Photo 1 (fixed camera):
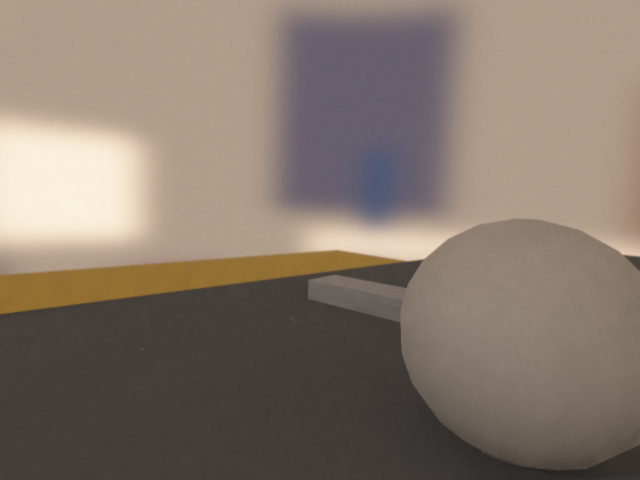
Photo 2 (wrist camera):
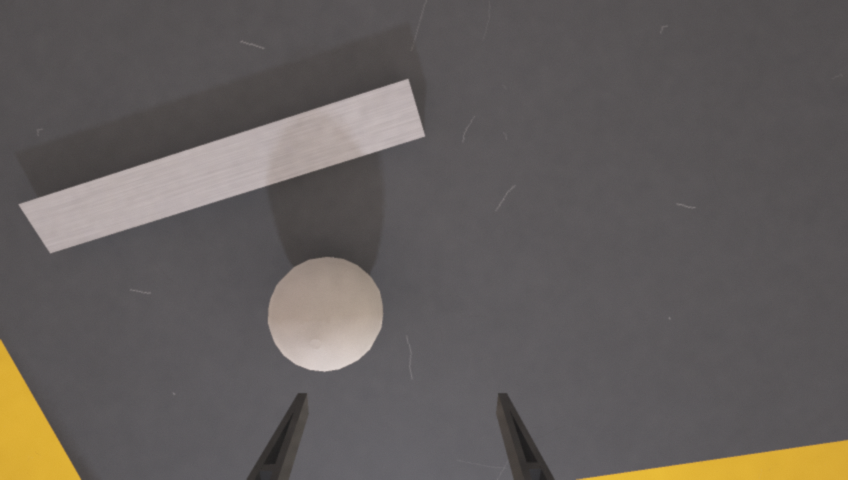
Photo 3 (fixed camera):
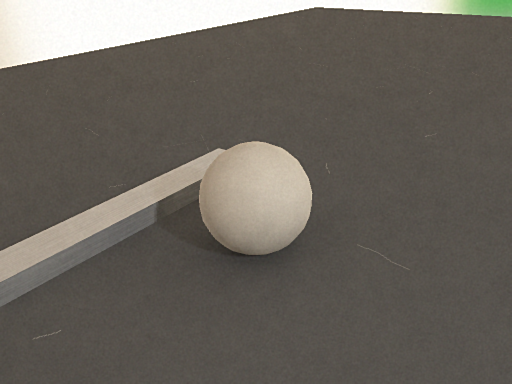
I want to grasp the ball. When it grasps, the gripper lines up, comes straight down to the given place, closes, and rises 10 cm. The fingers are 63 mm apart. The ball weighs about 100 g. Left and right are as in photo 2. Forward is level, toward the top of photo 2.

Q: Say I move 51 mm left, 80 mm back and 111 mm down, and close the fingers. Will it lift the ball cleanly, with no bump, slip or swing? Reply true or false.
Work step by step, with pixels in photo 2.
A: Open fingertips: [277, 386] and [376, 386]
Their height above the table: 42 mm
Way in: clear.
Between the pads: nothing. They close 11 mm to the side of it.
Answer: false
